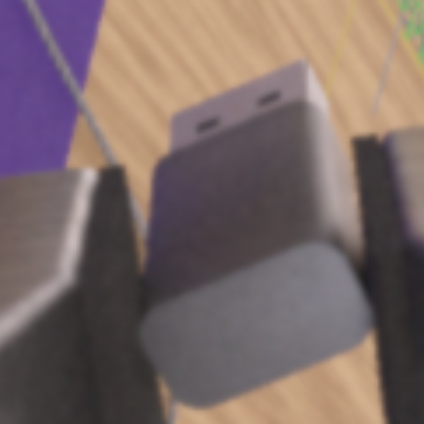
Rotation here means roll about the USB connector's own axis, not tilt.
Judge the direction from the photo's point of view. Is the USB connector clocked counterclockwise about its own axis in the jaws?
Yes
